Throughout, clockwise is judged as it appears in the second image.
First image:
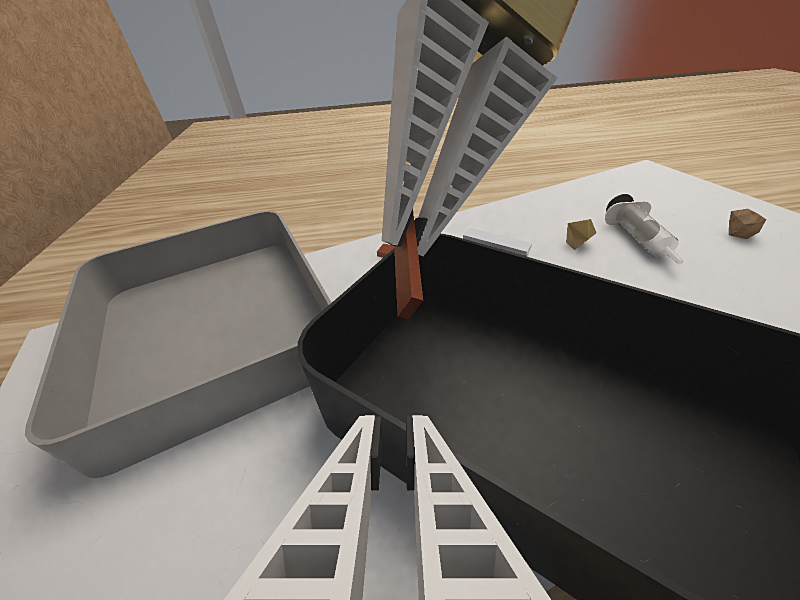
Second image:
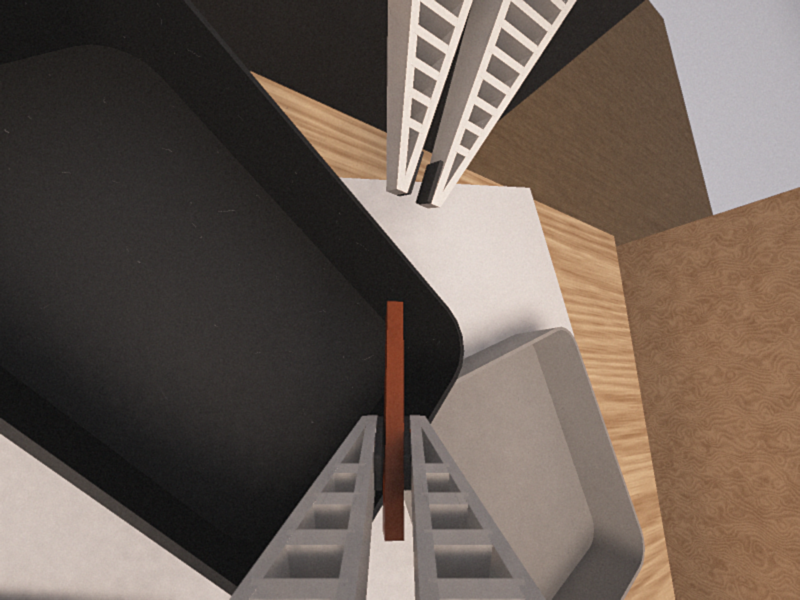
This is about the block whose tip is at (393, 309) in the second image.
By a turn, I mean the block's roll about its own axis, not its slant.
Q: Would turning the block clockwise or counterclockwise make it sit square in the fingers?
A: counterclockwise
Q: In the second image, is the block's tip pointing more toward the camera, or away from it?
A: away
